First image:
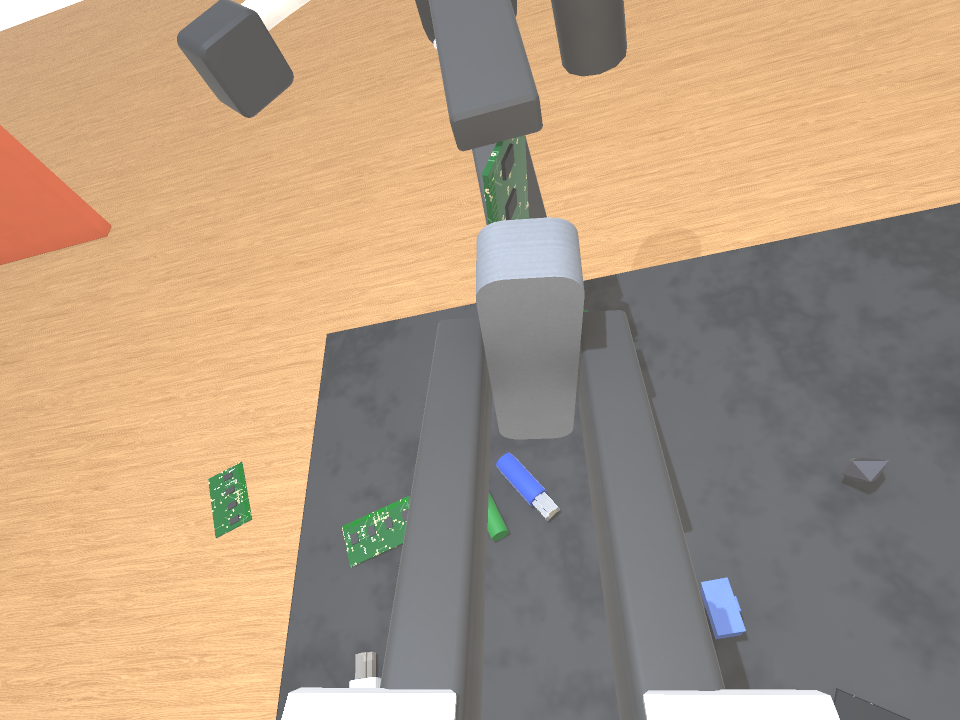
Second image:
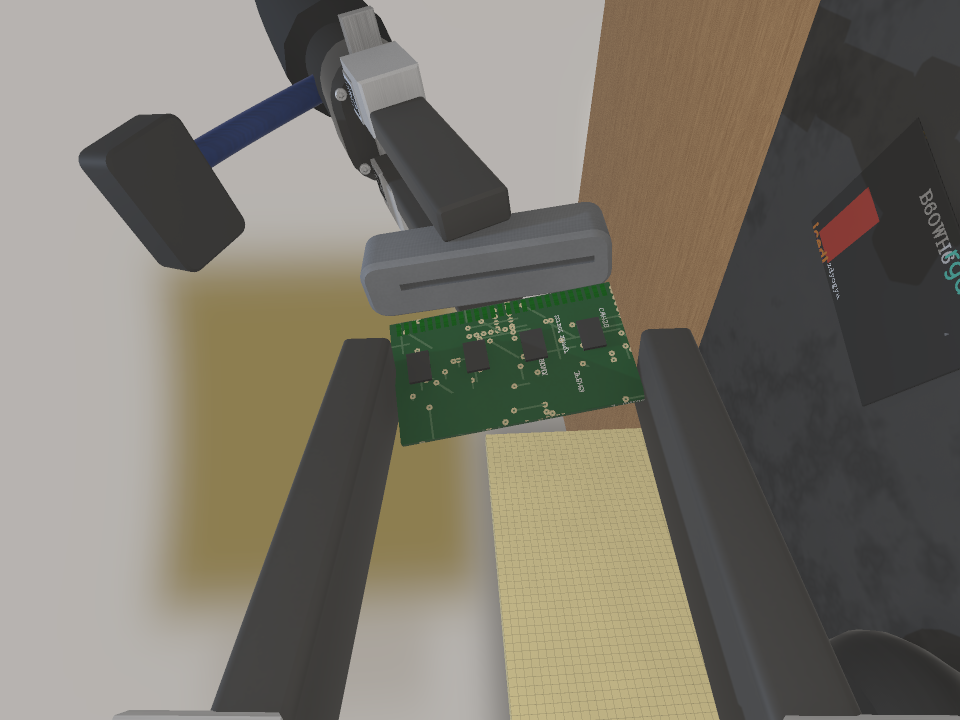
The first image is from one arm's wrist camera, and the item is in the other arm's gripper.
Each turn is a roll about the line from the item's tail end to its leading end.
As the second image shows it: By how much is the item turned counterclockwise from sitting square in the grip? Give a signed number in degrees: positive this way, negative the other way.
+3
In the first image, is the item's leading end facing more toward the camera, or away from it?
toward
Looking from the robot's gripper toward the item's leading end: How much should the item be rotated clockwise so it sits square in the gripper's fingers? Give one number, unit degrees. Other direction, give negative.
+3
